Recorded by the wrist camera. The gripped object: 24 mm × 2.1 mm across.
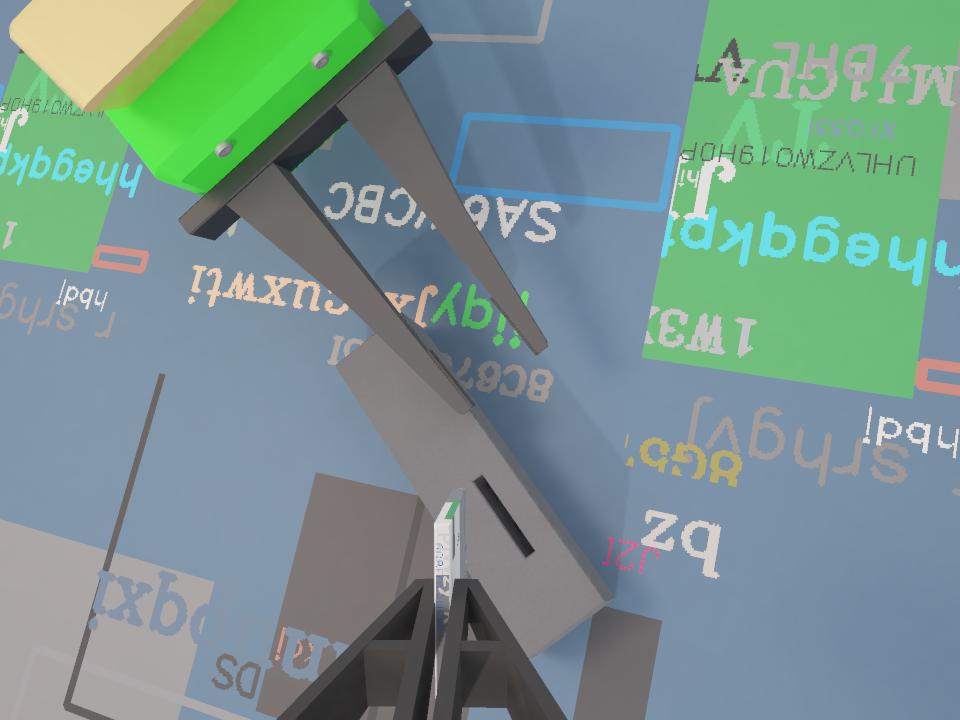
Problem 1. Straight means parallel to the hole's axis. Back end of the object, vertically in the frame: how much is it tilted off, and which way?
13°, down

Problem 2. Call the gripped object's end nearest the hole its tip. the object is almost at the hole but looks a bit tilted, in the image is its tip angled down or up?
its tip is angled up.

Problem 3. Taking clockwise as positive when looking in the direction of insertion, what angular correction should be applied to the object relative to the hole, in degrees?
-37°

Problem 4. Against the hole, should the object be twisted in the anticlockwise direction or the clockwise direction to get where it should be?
anticlockwise

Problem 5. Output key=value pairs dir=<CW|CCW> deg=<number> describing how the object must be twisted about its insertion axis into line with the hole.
dir=CCW deg=37

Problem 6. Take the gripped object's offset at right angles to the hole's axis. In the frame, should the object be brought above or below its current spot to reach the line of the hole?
Above

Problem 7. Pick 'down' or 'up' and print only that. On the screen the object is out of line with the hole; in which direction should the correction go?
up

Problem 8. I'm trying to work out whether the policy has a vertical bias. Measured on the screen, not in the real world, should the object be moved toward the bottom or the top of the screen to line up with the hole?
Top

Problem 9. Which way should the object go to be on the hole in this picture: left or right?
left

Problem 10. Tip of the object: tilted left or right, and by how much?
Left by 14°

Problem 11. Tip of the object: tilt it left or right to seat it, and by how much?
Right by 14°

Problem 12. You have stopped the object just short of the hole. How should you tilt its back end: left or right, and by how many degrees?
Left, 14°
